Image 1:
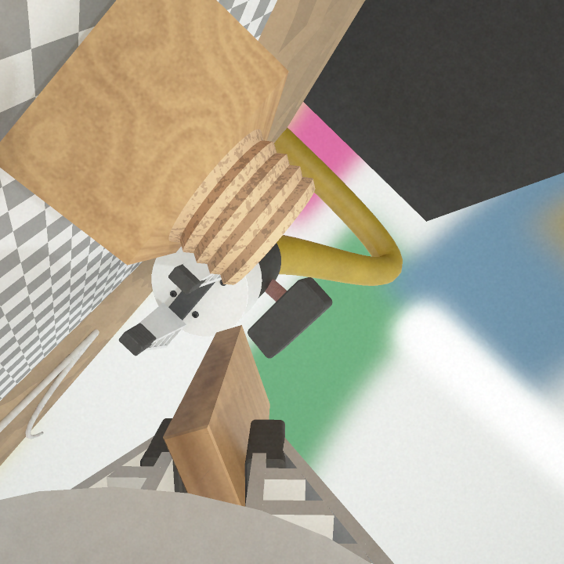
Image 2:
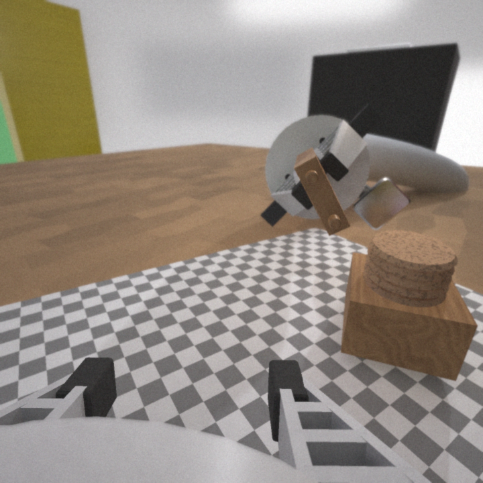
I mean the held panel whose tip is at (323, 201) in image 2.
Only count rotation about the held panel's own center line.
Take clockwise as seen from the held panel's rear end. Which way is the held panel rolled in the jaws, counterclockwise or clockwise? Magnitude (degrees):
18° counterclockwise

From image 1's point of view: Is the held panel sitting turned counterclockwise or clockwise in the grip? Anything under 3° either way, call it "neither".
Counterclockwise

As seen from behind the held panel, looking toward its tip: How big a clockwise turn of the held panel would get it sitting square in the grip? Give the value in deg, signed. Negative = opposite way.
18

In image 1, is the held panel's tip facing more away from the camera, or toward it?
Away

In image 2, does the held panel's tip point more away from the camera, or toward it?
Toward
